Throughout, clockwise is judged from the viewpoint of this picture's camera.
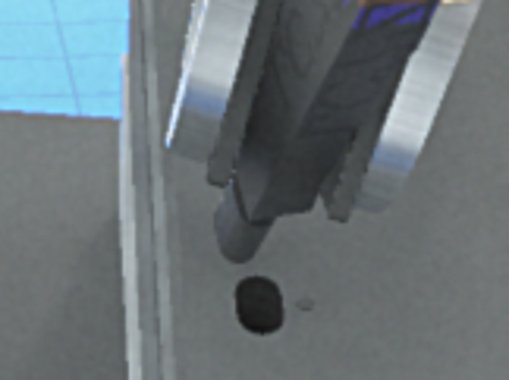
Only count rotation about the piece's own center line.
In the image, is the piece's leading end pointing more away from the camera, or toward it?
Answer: Away
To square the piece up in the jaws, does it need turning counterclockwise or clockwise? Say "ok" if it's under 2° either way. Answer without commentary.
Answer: Clockwise
